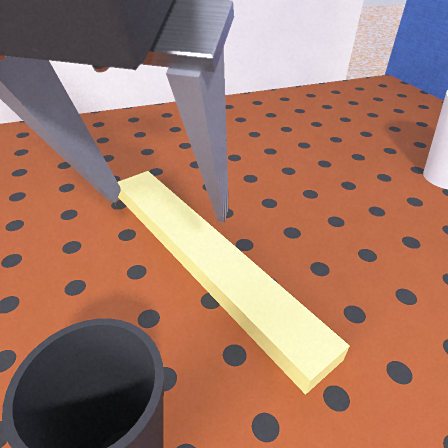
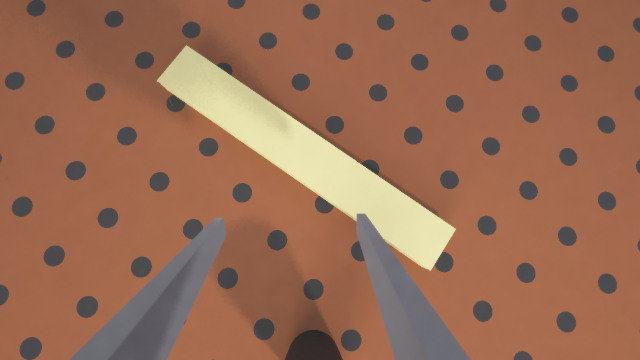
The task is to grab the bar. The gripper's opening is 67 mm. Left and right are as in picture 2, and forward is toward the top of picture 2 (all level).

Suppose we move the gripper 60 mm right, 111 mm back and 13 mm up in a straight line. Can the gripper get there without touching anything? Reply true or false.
true
